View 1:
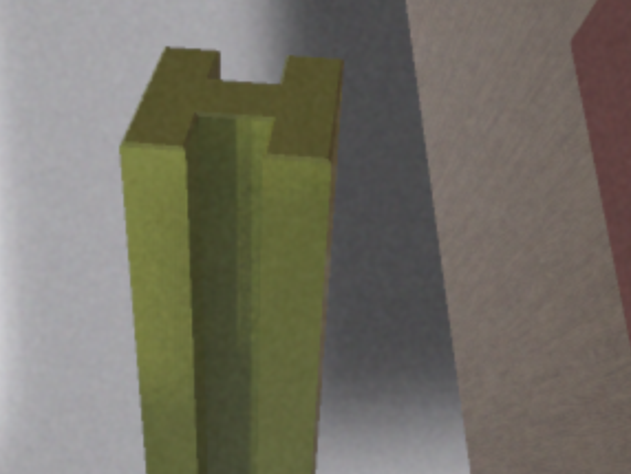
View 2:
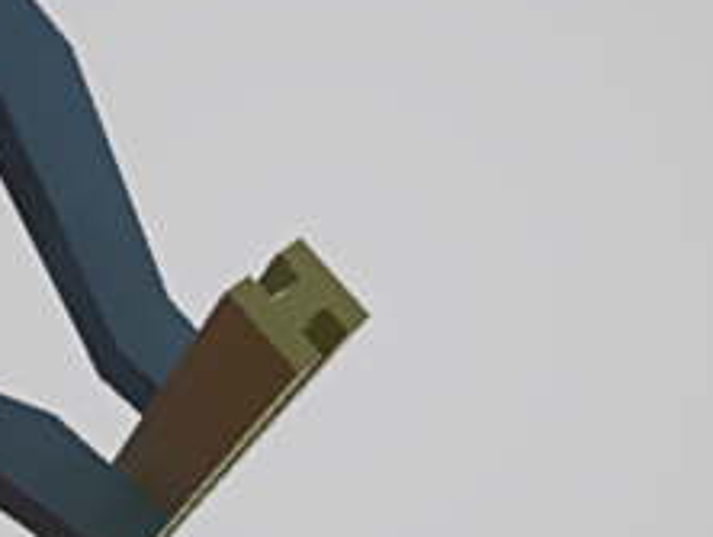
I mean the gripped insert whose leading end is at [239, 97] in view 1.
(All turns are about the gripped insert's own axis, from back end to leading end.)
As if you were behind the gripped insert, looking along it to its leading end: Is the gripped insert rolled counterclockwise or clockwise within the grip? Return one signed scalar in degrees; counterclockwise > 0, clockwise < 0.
8
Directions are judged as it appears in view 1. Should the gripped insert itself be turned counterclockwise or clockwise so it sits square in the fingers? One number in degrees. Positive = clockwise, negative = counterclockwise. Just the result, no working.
-8
